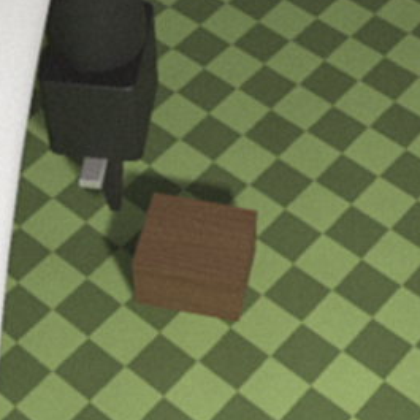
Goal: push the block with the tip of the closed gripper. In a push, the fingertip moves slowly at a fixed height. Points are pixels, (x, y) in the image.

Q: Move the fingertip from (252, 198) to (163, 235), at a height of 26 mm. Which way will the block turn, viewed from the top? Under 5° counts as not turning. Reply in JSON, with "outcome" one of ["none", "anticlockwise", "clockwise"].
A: {"outcome": "anticlockwise"}
